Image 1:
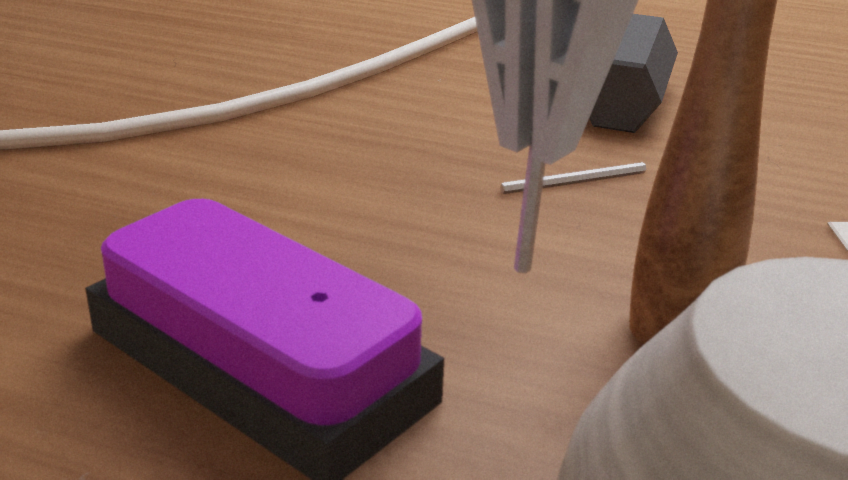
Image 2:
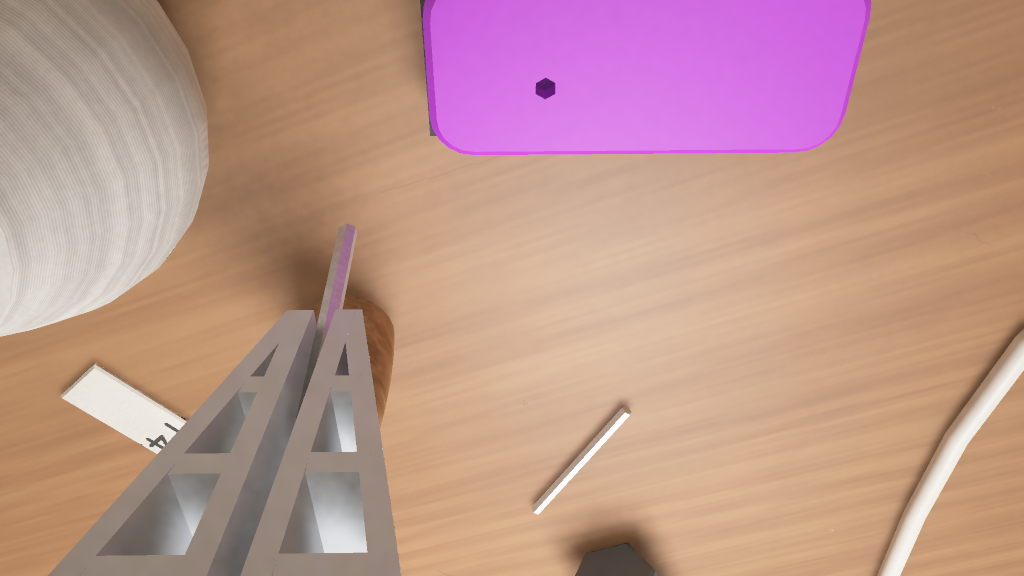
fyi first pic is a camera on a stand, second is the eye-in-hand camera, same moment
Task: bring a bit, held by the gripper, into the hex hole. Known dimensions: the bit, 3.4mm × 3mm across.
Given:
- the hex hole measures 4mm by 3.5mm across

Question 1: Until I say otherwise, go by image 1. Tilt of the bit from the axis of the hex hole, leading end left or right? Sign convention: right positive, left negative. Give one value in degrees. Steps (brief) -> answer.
Leading end at [522, 270]
20 mm back along its center line: [534, 176]
If it were straight, that would be at [530, 180]
The difference has a component of 4.6 px right
At about 5.32 px/mm, that's 4.6 / 5.32 = 0.9 mm
Its rear end leans asin(0.9 / 20) = 3° that way, so its leading end points left
=> -3
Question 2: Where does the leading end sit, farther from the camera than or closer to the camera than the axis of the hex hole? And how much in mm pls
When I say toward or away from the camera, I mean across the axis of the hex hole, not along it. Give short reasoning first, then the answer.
Image 1: leading end at [522, 270], hex hole at [319, 297]
Image 2: leading end at [348, 230], hex hole at [545, 88]
Let g be the gap along the axis, d the offset away from image 1's camera, and s the offset to the right in image 1
s ≈ 40.9 mm
In image 1 it looks 3.9 mm out along the axis: 0.82 g + 0.56 d - 0.07 s = 3.9
In image 2 it looks -37.6 mm across the axis (right is positive): 0.54 d - 0.84 s = -37.6
Solving: g = 12.4 mm, d = -6.0 mm
=> Closer, 6.0 mm
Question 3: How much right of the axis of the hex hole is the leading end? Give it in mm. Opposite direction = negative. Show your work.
Leading end at [522, 270], hex hole at [319, 297]
Gap along the axis ≈ 12.1 mm
Pushed straight in, it lands at [517, 319]
Its miss has a component of 198.4 px right
Scale that way ≈ 4.85 px/mm
Offset = 198.4 / 4.85 = 40.9 mm
=> 40.9
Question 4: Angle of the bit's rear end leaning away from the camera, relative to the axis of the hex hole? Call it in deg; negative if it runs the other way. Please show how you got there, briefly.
If it were straight, the bit would be seen about 57° from end-on
It's seen about 63° from end-on
Its rear end leans 63 - 57 = 6° farther from the camera, so its leading end points closer to the camera
=> 6
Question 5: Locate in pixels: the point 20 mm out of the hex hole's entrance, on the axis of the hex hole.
[317, 213]
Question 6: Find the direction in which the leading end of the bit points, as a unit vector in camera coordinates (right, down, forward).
[-0.07, 0.89, 0.44]
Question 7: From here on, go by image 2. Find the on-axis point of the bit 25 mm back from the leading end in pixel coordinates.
[327, 327]
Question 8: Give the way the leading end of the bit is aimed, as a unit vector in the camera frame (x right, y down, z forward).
[-0.03, -0.66, 0.75]
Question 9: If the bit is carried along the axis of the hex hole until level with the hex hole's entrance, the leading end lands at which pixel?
[358, 196]
